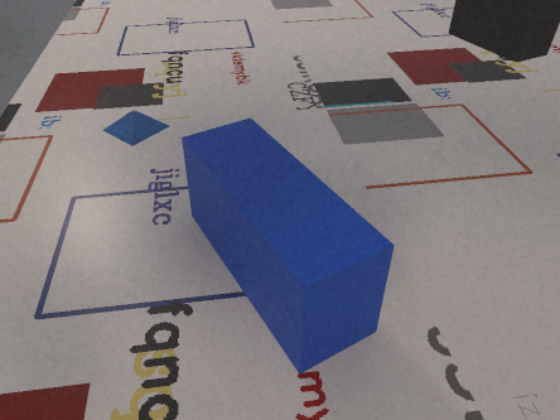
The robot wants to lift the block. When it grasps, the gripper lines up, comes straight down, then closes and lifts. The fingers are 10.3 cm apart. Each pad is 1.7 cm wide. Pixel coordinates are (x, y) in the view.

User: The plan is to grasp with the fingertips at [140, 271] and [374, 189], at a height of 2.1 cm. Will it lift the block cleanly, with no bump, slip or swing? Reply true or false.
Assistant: true
